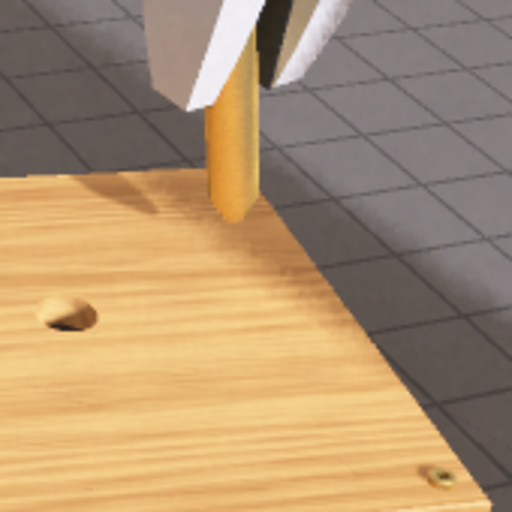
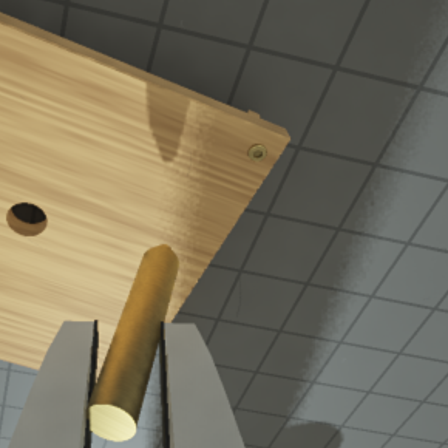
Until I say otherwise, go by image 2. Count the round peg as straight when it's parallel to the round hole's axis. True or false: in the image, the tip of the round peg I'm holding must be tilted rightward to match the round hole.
False
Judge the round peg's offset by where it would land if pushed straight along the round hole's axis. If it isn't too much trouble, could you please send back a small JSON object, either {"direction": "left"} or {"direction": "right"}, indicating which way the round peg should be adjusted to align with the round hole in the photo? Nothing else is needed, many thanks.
{"direction": "left"}
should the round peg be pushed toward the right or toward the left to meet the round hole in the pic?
toward the left
